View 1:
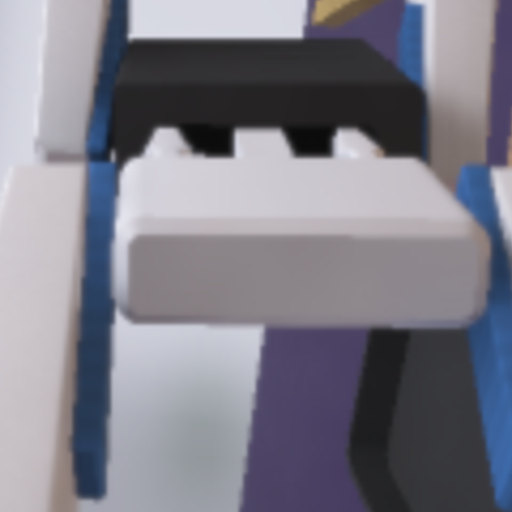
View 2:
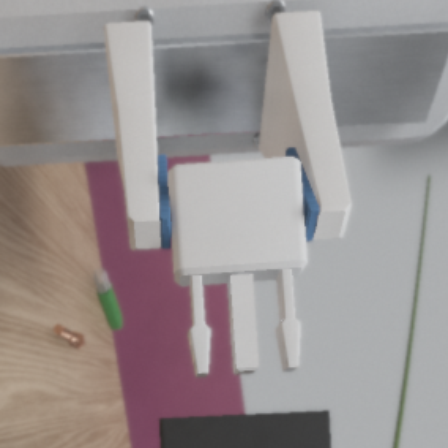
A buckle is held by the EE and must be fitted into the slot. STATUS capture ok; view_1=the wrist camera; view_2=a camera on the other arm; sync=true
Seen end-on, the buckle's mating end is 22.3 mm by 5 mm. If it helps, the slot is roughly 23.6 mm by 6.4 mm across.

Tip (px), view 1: (256, 153)
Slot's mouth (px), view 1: (265, 154)
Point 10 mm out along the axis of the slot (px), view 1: (272, 174)
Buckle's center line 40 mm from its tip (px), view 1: (299, 271)
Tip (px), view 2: (246, 372)
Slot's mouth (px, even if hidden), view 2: (239, 417)
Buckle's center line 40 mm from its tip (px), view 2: (232, 176)
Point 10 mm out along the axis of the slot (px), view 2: (237, 368)
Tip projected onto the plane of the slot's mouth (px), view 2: (248, 416)
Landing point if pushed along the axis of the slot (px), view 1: (251, 137)
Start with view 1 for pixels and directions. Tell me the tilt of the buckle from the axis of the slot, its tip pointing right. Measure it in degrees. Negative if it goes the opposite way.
-1
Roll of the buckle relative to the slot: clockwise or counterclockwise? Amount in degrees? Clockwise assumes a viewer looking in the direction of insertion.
0°
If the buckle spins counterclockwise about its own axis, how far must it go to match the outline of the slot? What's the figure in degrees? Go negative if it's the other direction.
0
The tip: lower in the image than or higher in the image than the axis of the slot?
Higher
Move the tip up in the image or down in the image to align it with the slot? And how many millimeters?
Down, 1.9 mm
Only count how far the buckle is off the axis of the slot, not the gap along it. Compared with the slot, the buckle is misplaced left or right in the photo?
Left
